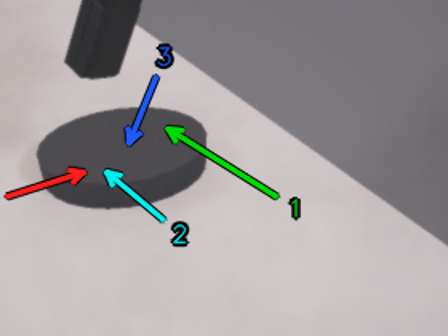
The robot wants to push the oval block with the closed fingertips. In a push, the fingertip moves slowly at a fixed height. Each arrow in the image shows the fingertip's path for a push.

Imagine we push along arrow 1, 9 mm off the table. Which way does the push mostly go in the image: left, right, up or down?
left

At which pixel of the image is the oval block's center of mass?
(124, 156)

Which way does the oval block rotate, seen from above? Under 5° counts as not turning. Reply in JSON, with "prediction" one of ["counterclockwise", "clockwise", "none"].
{"prediction": "counterclockwise"}
